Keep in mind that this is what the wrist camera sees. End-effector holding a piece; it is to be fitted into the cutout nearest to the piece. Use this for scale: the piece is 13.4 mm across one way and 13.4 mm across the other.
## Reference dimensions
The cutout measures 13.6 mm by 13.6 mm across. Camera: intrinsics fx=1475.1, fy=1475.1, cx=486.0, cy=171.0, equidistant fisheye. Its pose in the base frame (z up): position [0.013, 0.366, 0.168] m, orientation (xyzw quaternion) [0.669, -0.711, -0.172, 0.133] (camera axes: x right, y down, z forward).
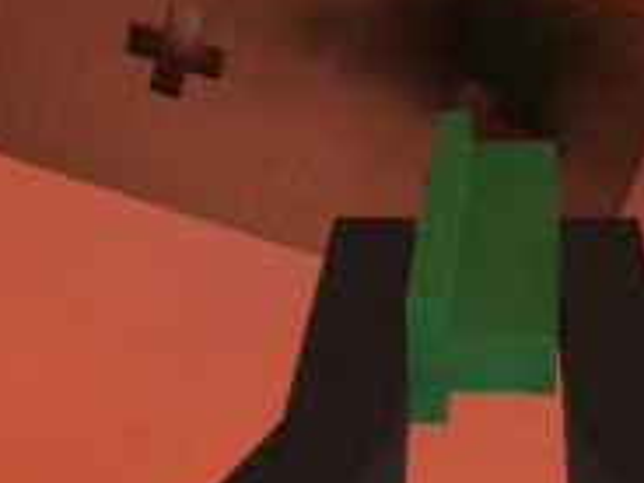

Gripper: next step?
Turn the piece 18 deg clockwise, as seen from its tail end. Then push it straight in.
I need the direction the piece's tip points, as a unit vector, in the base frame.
[-0.01, 0.00, -1.00]
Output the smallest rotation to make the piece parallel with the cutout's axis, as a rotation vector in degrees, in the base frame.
[0, 0, 0]
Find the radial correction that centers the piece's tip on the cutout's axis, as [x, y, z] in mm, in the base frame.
[0.1, 0.0, 0.0]
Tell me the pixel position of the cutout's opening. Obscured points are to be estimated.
(499, 153)
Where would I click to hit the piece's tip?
(498, 166)
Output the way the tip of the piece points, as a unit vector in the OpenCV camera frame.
[0.04, -0.41, 0.91]
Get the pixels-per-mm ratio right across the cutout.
8.5
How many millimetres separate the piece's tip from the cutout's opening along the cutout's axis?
3 mm
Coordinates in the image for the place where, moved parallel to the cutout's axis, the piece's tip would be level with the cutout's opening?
(499, 154)
